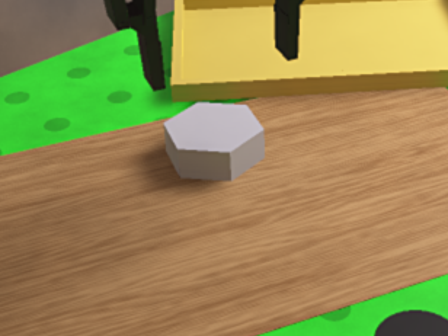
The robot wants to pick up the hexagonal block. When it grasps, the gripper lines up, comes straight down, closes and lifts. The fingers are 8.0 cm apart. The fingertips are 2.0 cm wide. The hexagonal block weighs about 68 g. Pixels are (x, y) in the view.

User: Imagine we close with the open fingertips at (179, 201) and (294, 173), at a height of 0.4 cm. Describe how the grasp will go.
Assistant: The fingers miss it, and close on air.
